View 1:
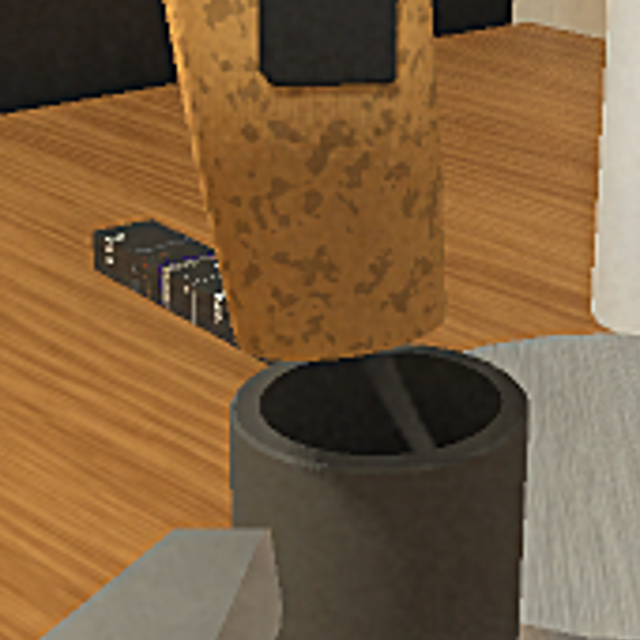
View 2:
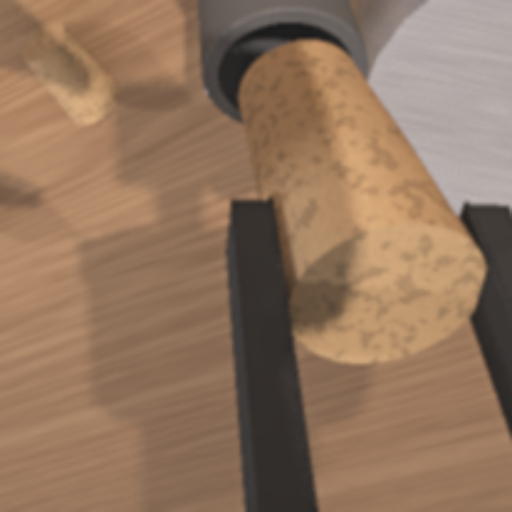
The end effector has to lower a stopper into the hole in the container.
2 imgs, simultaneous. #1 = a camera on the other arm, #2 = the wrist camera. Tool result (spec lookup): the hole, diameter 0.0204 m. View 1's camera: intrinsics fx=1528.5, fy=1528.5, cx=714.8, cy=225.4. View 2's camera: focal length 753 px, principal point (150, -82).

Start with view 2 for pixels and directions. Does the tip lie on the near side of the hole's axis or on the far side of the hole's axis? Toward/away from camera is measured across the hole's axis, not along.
near side
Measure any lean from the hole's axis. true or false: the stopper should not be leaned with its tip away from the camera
true
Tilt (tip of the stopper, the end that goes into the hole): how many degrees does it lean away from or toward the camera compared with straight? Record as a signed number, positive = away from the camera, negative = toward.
4°
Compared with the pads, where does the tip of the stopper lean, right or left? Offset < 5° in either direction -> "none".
left
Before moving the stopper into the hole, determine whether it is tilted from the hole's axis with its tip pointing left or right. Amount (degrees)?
8° left
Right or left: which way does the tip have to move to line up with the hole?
left
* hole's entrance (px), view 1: (382, 399)
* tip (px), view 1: (342, 325)
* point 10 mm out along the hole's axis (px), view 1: (383, 291)
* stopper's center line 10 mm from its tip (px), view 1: (327, 210)
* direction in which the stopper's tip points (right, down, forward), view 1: [0.06, 0.96, 0.26]
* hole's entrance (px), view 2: (284, 74)
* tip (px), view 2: (298, 91)
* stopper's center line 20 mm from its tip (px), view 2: (345, 199)
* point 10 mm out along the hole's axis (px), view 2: (294, 124)
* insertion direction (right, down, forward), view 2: [0.02, -0.52, 0.85]
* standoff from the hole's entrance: 0.007 m
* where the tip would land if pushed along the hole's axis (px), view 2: (292, 57)
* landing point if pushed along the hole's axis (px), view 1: (342, 399)
